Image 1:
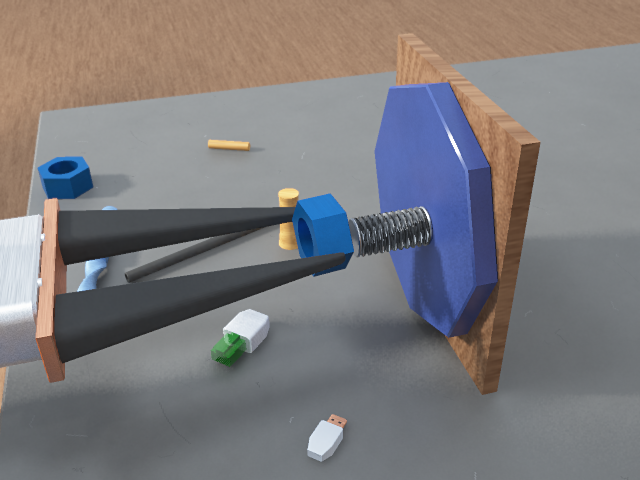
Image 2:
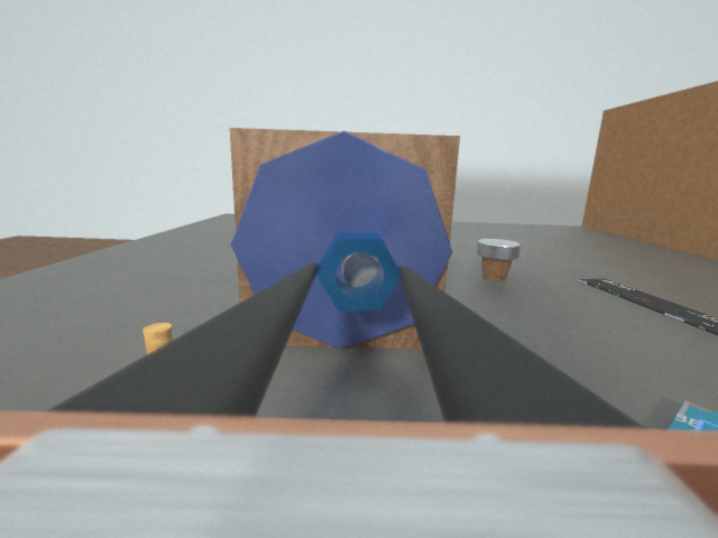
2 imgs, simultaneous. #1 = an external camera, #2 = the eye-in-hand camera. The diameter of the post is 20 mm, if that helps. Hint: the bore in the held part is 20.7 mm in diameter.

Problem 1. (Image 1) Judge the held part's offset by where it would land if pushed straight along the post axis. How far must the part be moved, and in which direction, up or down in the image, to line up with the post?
4.5 mm down
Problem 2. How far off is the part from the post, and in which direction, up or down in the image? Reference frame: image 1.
4.5 mm up
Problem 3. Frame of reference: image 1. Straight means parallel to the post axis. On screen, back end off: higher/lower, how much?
Lower, 4°
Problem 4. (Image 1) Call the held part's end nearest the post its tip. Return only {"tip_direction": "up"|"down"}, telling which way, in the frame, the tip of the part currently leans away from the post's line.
{"tip_direction": "up"}
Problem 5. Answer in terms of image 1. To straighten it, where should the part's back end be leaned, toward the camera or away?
It should be leaned away from the camera.
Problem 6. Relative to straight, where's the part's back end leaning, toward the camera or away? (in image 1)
It's leaning toward the camera.
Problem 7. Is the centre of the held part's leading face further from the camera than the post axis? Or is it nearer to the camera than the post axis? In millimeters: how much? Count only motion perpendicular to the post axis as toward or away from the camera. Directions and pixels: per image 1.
Nearer, 0.2 mm
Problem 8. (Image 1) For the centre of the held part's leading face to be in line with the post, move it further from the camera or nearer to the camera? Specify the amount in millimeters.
Further, 0.2 mm
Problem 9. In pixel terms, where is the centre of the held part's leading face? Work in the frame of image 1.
(338, 231)
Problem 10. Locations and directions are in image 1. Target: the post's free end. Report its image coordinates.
(352, 238)
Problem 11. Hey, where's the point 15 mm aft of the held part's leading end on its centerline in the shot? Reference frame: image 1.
(309, 238)
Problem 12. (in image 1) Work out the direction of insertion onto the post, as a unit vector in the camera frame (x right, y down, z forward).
[0.96, -0.16, 0.22]
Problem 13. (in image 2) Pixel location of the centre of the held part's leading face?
(356, 266)
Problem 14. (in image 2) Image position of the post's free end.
(361, 270)
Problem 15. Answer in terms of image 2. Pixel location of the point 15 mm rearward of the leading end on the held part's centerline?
(359, 274)
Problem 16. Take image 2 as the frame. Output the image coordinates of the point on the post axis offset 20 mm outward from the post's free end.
(361, 282)
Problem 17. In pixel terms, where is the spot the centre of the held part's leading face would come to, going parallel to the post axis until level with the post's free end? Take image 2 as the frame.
(356, 262)
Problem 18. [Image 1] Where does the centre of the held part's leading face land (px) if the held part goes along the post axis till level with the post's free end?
(351, 228)
